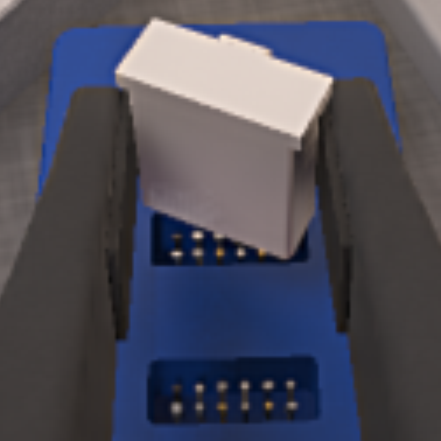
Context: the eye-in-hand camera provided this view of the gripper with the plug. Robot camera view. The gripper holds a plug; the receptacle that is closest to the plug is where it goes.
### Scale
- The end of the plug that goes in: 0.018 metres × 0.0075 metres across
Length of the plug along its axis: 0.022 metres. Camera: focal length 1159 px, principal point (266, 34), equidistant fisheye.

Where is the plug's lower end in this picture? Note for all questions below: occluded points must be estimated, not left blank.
(227, 207)
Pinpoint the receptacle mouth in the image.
(229, 236)
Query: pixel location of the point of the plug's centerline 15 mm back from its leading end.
(225, 121)
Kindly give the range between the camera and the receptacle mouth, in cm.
13.7 cm
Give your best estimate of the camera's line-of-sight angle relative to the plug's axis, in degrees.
35°
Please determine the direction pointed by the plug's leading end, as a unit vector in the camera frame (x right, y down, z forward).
[-0.01, 0.69, 0.72]
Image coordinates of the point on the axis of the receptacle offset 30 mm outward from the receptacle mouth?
(223, 63)
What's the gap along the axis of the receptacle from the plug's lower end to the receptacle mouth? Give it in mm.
8.6 mm
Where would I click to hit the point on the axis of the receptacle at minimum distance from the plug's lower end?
(227, 193)
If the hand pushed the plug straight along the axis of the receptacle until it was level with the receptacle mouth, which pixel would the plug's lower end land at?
(229, 250)
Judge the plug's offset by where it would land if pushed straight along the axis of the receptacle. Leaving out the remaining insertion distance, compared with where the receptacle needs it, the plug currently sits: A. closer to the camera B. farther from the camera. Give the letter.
A
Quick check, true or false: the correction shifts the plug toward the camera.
False
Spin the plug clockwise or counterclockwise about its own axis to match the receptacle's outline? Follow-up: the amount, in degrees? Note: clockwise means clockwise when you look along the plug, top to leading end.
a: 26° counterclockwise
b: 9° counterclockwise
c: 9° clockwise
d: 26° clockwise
a
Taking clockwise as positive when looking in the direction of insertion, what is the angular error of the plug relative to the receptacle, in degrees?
26°
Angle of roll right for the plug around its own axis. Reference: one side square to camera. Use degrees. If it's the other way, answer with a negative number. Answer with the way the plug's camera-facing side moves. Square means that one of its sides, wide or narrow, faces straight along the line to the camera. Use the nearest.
-27
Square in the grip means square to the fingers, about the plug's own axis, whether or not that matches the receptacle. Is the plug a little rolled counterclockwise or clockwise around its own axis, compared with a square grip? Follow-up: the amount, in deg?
Clockwise, 27°
